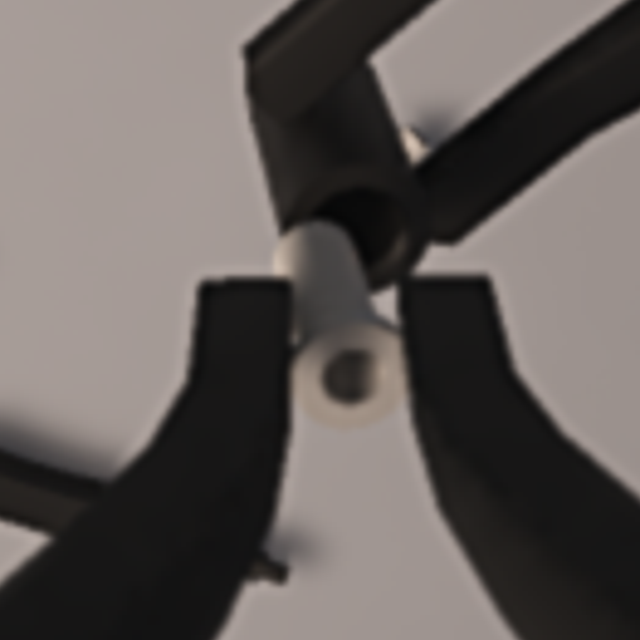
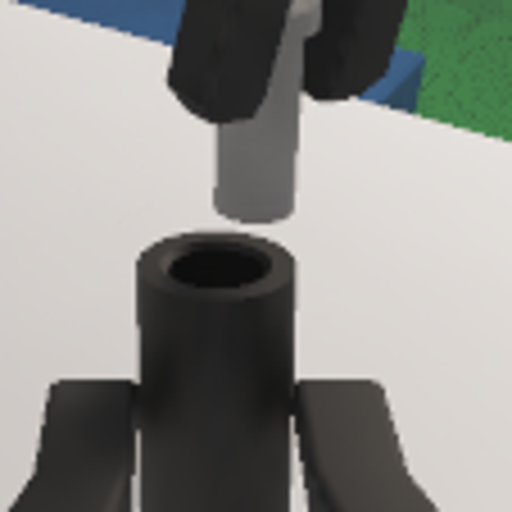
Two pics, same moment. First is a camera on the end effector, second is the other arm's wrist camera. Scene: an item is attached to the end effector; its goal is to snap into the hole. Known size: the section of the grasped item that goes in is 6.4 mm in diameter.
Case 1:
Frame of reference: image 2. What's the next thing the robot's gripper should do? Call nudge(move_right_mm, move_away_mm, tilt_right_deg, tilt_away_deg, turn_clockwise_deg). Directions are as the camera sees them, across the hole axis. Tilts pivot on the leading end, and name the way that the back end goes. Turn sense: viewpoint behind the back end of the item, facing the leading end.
nudge(-2.9, -3.0, -2, 2, 0)
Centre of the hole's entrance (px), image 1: (358, 232)
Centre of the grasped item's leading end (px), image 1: (314, 259)
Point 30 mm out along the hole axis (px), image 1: (433, 463)
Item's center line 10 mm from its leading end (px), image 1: (335, 324)
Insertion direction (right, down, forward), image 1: [-0.16, -0.39, 0.91]
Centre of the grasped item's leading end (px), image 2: (254, 206)
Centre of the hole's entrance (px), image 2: (216, 263)
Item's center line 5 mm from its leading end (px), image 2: (256, 147)
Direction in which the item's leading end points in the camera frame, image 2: [-0.03, 0.92, 0.39]
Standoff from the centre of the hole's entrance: 3.6 mm
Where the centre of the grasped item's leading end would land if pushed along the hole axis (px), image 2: (253, 248)
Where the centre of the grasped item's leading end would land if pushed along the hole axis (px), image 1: (307, 235)
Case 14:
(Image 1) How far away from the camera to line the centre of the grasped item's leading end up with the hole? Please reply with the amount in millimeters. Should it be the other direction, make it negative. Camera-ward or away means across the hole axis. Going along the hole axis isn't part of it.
1.2
